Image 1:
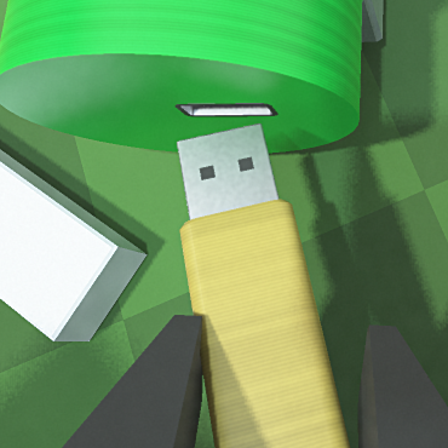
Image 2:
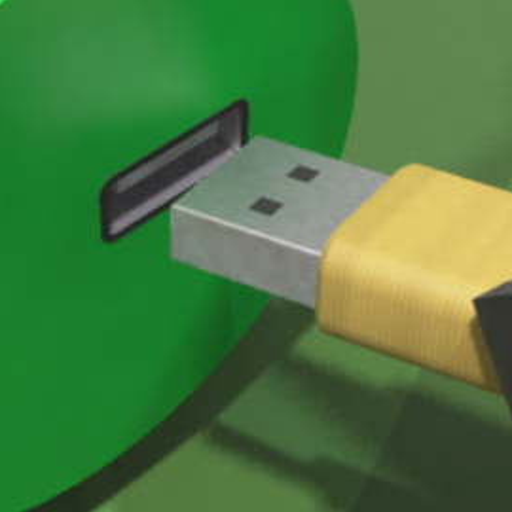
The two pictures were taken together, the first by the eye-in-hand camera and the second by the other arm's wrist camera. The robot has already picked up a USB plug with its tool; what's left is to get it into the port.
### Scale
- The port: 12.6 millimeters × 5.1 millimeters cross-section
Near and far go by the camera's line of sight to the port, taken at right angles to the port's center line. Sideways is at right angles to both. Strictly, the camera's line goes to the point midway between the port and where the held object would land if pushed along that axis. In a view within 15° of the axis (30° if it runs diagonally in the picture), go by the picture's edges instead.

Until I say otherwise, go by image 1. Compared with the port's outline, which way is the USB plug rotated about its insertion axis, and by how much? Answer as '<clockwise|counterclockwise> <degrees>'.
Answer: clockwise 13

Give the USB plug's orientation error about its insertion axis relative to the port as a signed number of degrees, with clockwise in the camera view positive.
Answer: 13°

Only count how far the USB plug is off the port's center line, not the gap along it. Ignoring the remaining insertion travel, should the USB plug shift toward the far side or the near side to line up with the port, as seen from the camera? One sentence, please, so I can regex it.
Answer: It should shift toward the far side.

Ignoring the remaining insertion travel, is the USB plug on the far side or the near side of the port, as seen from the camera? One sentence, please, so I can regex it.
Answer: It is on the near side.

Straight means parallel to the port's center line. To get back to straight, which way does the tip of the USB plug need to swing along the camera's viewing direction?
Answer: Toward the camera

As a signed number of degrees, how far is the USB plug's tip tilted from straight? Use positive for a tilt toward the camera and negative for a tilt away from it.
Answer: -12°

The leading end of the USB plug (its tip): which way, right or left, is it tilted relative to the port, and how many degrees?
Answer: Left, 15°

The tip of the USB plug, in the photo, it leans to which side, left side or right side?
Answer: left
